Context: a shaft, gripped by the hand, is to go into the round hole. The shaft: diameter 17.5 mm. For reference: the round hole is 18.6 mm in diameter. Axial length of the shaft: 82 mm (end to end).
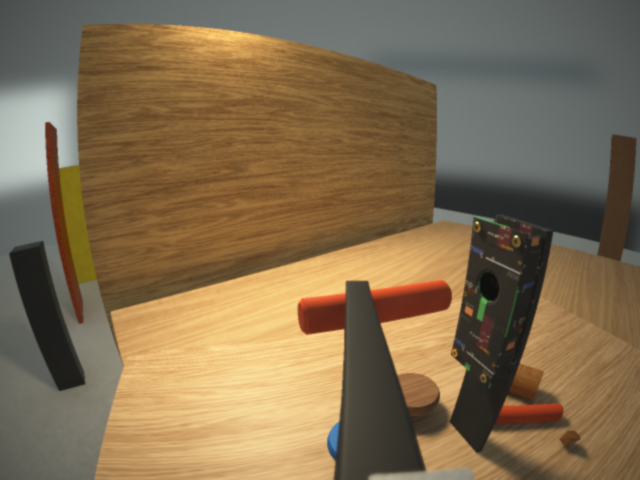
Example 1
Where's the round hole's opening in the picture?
(487, 287)
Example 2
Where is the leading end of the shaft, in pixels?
(444, 294)
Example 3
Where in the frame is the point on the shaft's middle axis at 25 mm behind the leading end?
(407, 301)
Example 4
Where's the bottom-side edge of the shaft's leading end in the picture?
(446, 306)
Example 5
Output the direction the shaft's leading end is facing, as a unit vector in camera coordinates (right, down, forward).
[0.96, -0.06, 0.27]
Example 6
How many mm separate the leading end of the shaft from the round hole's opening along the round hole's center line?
32.5 mm
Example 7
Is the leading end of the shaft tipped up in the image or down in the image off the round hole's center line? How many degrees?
1° down
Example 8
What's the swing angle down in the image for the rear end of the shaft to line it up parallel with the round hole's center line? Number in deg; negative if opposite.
1
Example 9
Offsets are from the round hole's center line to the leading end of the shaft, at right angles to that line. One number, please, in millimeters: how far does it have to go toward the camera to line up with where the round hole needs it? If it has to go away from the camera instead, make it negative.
+2.3 mm
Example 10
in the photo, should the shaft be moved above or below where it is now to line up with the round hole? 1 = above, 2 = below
2
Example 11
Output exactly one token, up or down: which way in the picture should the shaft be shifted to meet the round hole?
down
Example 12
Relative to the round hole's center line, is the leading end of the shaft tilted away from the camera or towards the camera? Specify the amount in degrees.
1° away
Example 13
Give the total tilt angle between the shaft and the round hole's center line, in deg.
1
